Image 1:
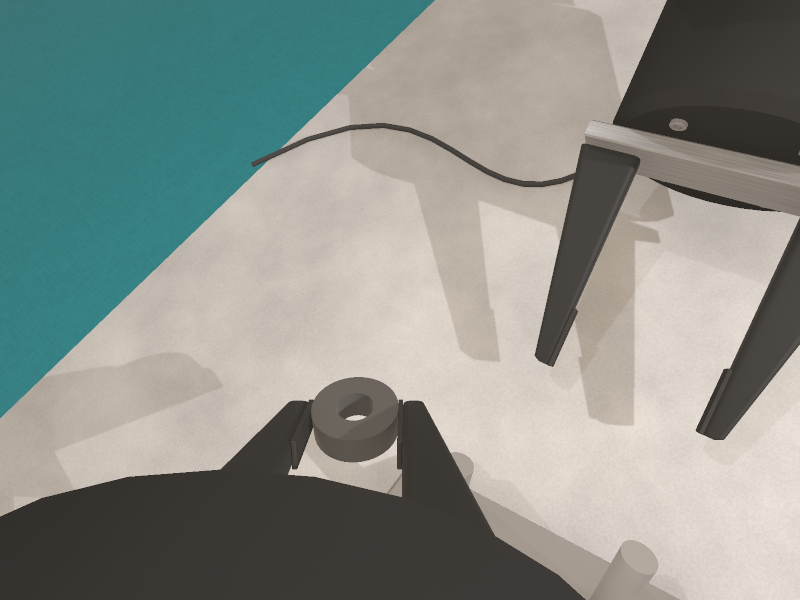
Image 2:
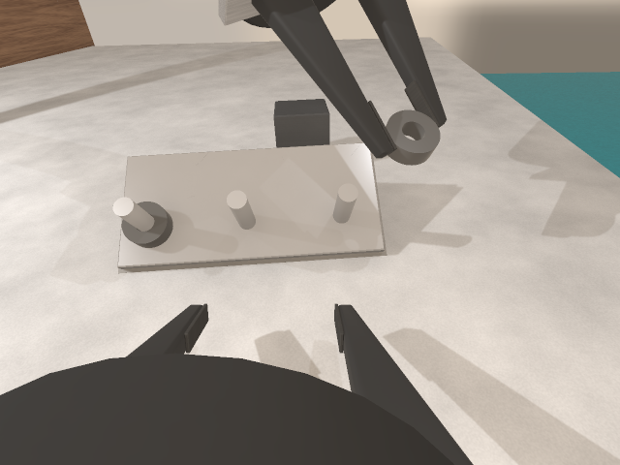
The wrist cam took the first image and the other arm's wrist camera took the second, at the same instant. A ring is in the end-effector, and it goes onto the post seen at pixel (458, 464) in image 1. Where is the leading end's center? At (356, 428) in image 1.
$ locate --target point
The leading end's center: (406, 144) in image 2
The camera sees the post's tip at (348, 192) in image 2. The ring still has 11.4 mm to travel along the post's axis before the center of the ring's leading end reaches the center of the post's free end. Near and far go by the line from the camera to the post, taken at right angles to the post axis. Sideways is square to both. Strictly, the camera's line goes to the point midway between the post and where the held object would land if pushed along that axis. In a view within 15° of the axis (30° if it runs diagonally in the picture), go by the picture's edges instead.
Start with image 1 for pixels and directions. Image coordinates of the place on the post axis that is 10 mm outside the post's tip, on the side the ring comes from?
(465, 439)

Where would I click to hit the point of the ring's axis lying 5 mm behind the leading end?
(355, 415)

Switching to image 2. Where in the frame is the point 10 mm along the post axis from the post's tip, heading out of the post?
(351, 182)

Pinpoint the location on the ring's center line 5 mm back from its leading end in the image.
(410, 136)

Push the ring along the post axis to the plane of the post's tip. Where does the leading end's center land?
(399, 157)

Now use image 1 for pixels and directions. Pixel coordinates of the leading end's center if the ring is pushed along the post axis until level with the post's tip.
(353, 458)

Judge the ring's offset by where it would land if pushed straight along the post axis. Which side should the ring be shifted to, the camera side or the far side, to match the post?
The far side, 6.1 mm.

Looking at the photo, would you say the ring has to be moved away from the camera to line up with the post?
Yes

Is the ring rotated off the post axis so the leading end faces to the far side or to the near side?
far side

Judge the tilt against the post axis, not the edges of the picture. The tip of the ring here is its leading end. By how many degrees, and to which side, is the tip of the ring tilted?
7.3° to the right

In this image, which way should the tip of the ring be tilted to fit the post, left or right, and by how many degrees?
Left, 7.3 degrees

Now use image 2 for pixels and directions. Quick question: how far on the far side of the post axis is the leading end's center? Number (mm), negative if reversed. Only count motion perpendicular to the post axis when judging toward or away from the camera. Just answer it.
26.0

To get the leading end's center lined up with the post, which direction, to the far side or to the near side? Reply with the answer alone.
near side

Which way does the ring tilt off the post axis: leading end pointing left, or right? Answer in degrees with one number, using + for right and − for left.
-1.4

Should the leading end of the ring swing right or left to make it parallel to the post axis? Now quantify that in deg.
right, 1.4 degrees
